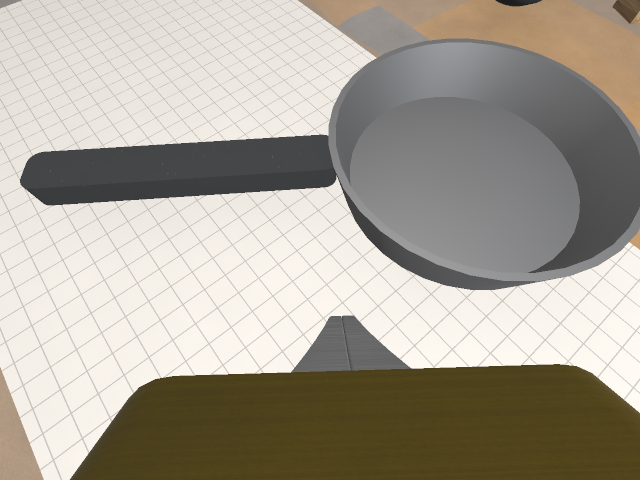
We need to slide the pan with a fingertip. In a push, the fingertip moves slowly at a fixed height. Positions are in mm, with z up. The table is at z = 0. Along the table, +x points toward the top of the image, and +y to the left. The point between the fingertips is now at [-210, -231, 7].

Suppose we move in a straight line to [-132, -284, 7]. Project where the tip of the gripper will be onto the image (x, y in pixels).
[435, 177]

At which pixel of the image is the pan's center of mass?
[443, 168]

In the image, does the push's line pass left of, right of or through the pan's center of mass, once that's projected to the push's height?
Through it

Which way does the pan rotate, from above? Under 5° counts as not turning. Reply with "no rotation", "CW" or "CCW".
no rotation

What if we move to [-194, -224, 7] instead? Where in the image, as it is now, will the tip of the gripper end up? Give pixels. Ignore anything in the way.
[325, 285]

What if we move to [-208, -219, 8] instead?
[315, 316]
